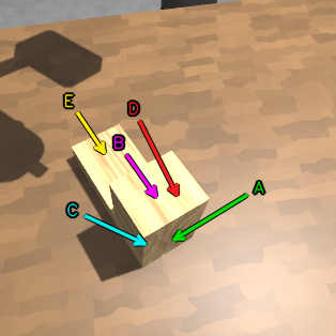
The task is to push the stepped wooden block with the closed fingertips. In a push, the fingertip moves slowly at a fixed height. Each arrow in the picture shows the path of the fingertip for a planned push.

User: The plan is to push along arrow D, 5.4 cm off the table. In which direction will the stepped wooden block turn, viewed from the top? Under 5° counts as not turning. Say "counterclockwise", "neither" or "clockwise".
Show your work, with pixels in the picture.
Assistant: The push goes from [140, 121] to [176, 194].
In the picture, it goes mostly down.
The center of mass is at [142, 199]. Projected to the push's height, it's at [142, 177].
The push's line passes right of the center of mass.
Pushing down, right of the center of mass, turns it clockwise.
Answer: clockwise
